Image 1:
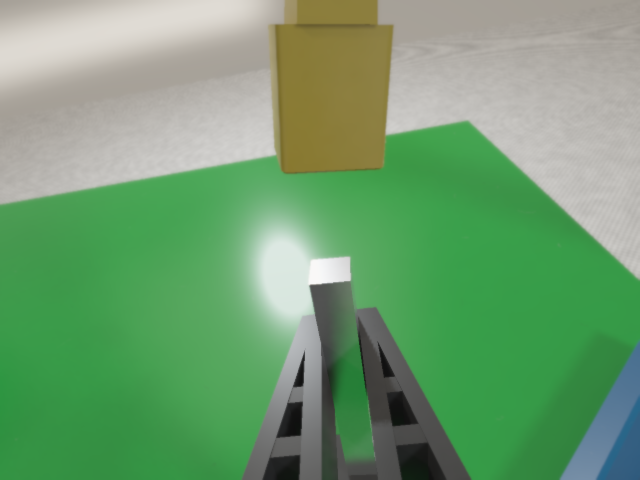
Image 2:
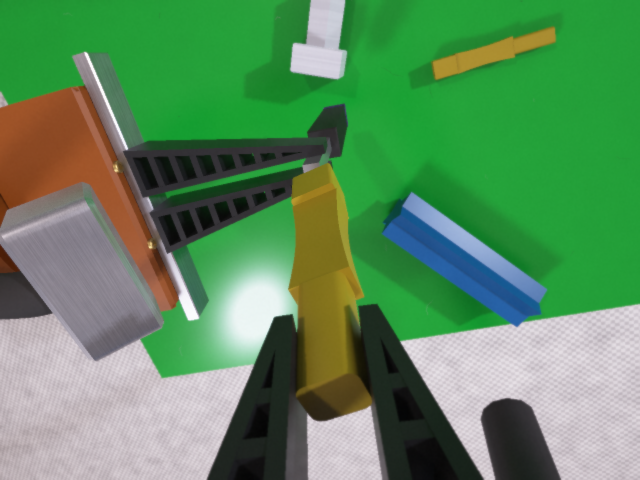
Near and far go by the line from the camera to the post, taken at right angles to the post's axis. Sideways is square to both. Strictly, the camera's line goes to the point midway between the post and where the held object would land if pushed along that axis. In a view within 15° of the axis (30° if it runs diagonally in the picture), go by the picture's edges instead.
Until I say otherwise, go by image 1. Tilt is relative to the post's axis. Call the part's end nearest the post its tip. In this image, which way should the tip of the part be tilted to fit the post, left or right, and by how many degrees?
Right, 9 degrees

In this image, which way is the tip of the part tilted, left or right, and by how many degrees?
Left, 9 degrees

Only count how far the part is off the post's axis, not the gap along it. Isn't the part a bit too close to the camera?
No

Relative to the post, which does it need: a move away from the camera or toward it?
toward

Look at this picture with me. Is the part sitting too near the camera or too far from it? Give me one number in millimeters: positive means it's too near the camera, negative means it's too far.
-3 mm

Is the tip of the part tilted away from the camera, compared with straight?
No

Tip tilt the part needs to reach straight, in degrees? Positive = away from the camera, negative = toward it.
+5°

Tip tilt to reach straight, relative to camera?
5° away from the camera.

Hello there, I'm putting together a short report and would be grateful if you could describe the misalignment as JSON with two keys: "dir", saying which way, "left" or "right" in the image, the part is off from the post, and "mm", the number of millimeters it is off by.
{"dir": "right", "mm": 2}

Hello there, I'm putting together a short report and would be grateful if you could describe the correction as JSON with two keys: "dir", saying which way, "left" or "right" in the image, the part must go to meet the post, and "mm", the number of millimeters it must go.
{"dir": "left", "mm": 2}
